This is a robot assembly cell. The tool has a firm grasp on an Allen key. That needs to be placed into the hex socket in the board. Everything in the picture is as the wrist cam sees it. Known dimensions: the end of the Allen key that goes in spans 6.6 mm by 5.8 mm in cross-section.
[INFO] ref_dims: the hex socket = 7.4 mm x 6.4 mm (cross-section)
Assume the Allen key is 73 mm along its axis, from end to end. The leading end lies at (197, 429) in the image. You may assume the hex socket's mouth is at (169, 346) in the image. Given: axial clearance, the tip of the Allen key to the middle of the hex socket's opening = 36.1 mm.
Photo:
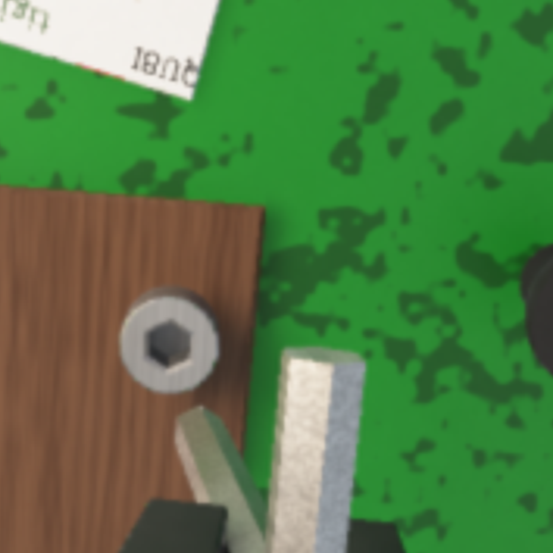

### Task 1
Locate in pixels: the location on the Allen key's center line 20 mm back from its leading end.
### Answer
(217, 474)

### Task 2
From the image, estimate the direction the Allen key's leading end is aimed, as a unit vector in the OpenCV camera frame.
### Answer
[-0.13, -0.30, 0.95]

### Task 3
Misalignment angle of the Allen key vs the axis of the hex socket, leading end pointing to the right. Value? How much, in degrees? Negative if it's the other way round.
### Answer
-7.3

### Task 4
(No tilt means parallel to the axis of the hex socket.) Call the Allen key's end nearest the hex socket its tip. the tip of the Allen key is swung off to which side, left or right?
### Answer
left

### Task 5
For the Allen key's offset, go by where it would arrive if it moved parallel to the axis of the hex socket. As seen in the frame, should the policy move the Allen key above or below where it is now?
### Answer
Above

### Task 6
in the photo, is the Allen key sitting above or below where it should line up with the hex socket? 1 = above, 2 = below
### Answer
2

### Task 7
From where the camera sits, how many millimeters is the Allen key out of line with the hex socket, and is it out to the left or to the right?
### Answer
4.9 mm, to the right

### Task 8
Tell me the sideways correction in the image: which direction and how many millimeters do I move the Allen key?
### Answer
Left, 4.9 mm

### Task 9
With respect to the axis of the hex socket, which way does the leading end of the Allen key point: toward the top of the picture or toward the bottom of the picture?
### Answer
down
